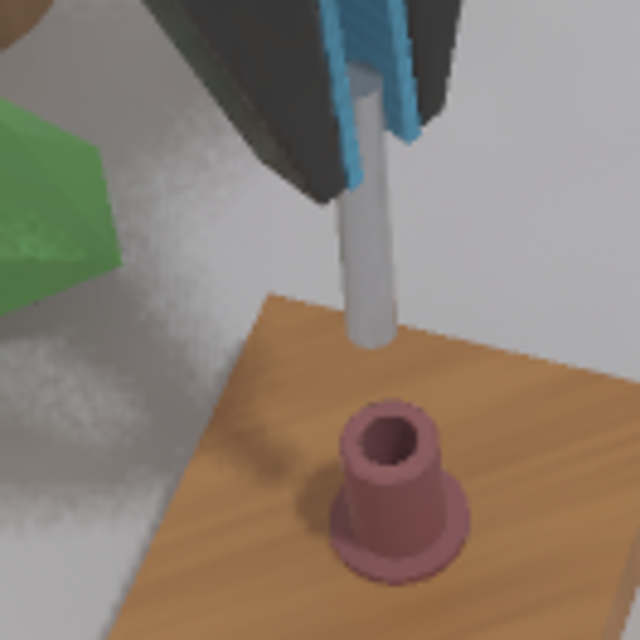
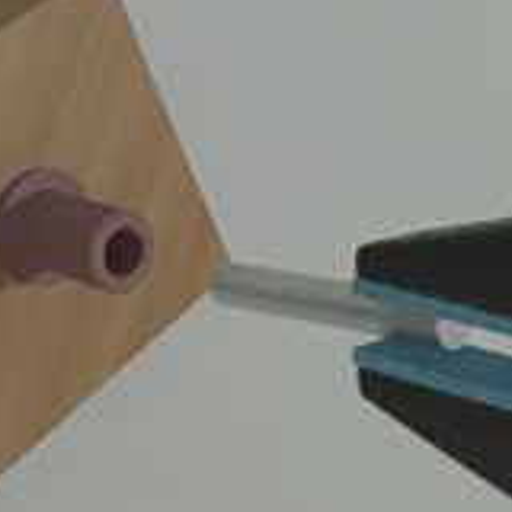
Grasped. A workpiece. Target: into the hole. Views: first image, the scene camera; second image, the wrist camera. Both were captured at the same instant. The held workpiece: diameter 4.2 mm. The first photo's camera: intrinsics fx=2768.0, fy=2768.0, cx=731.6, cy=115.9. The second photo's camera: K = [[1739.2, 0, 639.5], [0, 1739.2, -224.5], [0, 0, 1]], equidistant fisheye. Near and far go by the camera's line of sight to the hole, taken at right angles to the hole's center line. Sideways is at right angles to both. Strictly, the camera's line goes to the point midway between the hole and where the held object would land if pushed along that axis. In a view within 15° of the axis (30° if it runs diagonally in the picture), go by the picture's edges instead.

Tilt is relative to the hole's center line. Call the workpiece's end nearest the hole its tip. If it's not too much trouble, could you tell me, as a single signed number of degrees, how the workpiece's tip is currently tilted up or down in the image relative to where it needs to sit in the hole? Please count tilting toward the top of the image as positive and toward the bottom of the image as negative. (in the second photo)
-3.5°

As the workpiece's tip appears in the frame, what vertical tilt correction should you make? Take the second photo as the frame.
Tip tilted up

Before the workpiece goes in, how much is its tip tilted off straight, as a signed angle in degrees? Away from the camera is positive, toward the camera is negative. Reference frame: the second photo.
+4.4°

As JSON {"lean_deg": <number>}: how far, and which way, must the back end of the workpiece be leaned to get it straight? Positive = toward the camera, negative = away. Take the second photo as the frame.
{"lean_deg": -4.4}

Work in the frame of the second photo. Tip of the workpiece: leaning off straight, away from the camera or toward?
Away

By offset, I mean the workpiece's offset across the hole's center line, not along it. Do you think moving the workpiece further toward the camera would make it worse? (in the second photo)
Yes

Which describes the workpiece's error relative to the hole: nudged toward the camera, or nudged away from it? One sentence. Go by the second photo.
It's nudged toward the camera.
